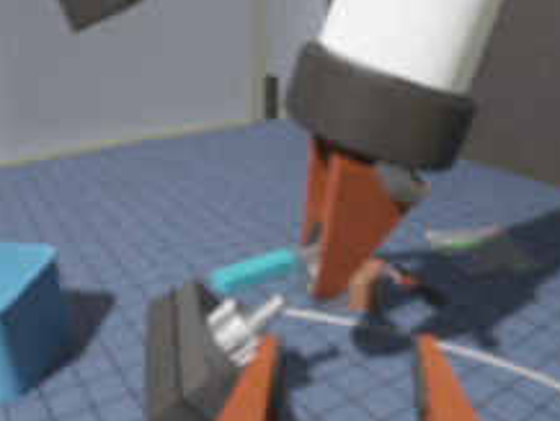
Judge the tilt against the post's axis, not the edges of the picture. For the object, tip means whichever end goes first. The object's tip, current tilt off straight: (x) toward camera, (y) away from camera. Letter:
x
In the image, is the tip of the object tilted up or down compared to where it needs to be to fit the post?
up
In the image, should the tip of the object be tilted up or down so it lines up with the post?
down
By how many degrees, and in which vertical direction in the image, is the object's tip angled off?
17° up
